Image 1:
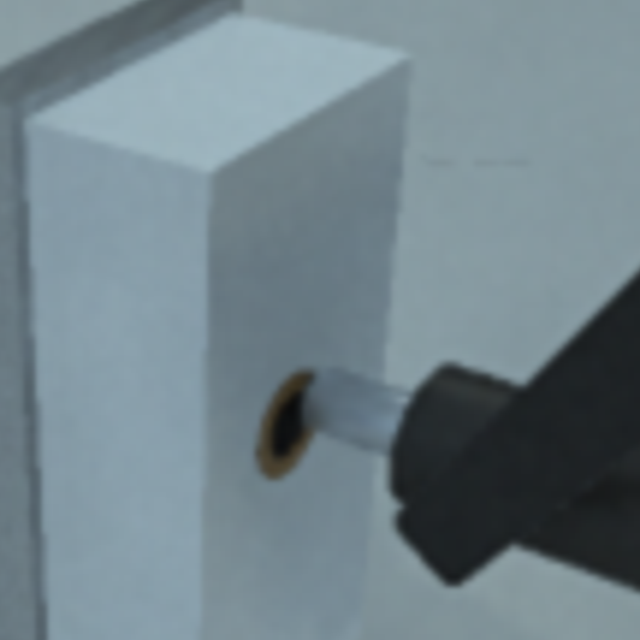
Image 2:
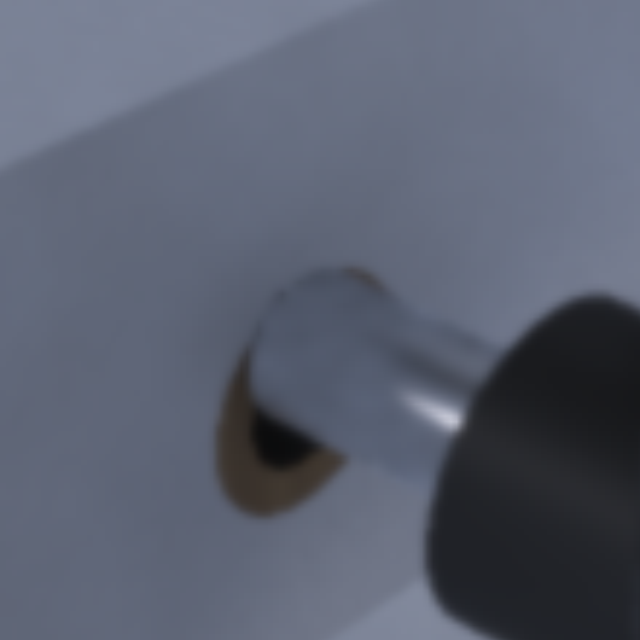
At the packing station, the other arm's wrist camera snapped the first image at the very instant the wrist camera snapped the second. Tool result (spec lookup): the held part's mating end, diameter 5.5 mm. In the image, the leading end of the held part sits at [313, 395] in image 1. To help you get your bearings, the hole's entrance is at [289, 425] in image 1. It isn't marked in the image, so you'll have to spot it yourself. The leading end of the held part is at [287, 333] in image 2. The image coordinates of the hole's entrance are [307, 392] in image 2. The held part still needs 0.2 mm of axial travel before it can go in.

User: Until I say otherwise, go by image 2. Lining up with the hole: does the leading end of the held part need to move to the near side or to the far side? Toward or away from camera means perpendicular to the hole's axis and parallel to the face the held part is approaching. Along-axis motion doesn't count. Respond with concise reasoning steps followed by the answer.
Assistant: Image 2: tip at [287, 333], hole at [307, 392]
Image 1: tip at [313, 395], hole at [289, 425]
Let g be the gap along the axis, d the offset away from image 2's camera, and s the offset downward in image 2
s ≈ -1.5 mm
In image 2 it looks -1.5 mm out along the axis: 0.84 g + 0.54 d = -1.5
In image 1 it looks -2.9 mm across the axis (down is positive): 1.0 d - 0.09 s = -2.9
Solving: g = 0.2 mm, d = -3.0 mm
Answer: Far side
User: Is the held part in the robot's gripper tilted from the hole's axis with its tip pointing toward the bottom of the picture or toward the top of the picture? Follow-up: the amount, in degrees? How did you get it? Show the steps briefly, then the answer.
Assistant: Tip at [287, 333]
10 mm back along its center line: [516, 448]
If it were straight, that would be at [516, 448]
The difference has a component of 0.0 px toward the top of the picture
At about 30.75 px/mm, that's 0.0 / 30.75 = 0.0 mm
Its rear end leans asin(0.0 / 10) = 0° that way
Answer: 0 deg
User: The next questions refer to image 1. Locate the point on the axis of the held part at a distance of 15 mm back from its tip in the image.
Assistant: [471, 450]
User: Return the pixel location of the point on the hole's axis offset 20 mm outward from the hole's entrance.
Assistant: [503, 501]
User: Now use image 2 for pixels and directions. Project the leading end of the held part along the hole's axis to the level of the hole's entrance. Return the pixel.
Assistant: [284, 331]
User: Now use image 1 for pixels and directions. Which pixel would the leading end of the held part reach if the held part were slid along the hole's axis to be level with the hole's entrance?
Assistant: [311, 394]
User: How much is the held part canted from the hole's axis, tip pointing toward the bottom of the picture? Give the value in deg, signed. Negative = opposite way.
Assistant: 0
